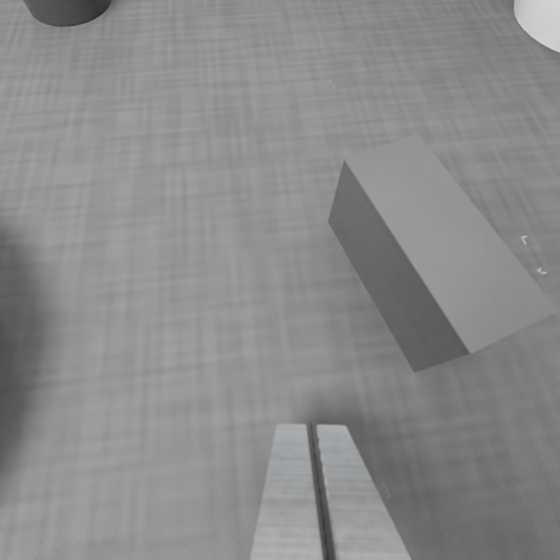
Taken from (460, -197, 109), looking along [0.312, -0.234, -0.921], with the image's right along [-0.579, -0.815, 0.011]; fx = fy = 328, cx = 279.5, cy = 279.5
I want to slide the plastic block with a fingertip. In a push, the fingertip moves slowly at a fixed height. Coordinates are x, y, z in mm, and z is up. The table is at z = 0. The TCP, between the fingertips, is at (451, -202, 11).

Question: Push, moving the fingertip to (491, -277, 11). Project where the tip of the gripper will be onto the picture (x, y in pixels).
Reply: (406, 206)

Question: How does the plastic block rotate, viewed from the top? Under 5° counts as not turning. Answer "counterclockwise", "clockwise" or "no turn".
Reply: clockwise

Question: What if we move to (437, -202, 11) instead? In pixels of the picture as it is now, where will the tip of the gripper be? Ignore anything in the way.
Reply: (341, 486)
